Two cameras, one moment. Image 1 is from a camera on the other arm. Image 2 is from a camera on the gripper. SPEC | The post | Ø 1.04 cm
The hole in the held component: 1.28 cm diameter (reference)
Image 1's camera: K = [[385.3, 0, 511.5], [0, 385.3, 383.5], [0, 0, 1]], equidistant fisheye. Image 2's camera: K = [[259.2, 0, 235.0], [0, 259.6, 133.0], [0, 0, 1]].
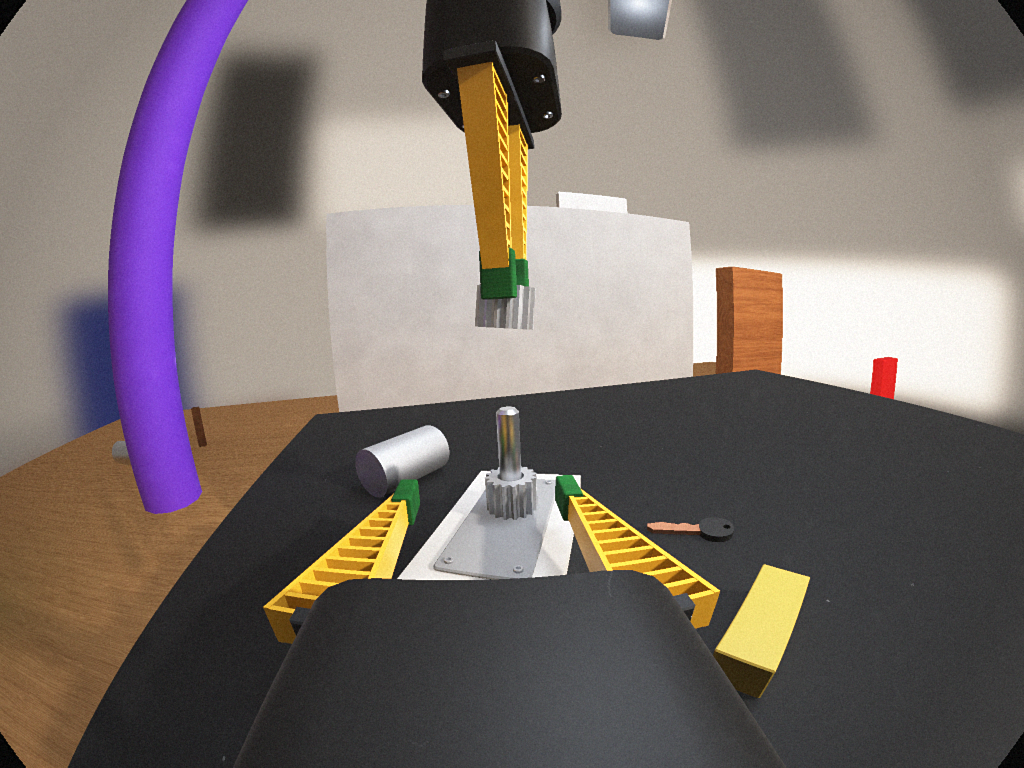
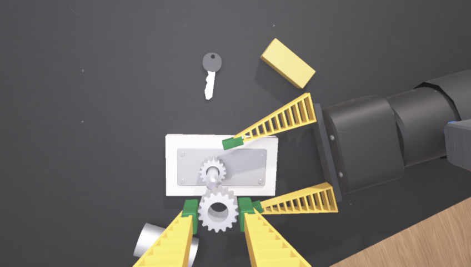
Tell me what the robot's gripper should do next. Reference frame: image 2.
Swing the held component's rear end 3 degrees right and 5 degrees to the far side, pivoting on its leading end. Move the held component 5.1 mm left and 1.6 mm to the far side. Then slide it straight on.
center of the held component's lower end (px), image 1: (504, 327)
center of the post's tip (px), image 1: (507, 408)
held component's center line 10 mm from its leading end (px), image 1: (505, 304)
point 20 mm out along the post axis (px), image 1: (505, 364)
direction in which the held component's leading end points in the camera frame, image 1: [-0.06, 0.99, 0.15]
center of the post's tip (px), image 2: (212, 185)
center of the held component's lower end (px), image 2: (219, 202)
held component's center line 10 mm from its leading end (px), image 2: (218, 208)
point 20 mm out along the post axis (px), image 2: (211, 195)
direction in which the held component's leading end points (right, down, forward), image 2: [-0.02, -0.07, 1.00]
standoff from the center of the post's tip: 36.3 mm
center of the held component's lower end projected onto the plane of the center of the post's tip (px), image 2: (218, 183)
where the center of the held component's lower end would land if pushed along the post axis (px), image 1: (508, 411)

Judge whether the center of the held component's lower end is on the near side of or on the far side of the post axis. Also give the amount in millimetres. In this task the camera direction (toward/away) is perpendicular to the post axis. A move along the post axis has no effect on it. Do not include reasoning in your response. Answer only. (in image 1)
near side, 5.3 mm
